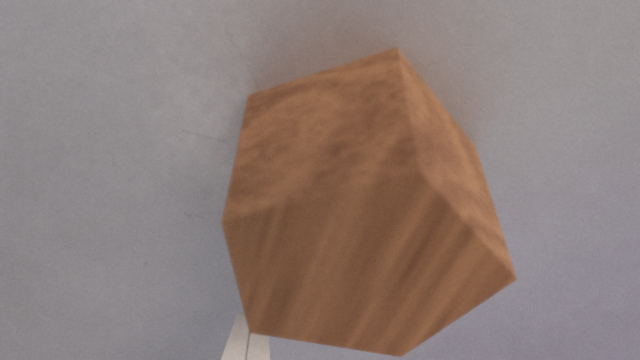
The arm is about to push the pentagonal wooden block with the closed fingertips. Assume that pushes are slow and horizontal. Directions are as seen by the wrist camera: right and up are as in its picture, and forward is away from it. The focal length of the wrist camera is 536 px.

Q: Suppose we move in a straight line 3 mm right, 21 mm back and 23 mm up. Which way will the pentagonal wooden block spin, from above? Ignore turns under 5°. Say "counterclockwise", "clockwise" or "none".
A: clockwise

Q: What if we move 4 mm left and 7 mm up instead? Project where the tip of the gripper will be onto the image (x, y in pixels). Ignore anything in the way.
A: (236, 285)

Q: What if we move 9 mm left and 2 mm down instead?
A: (210, 329)
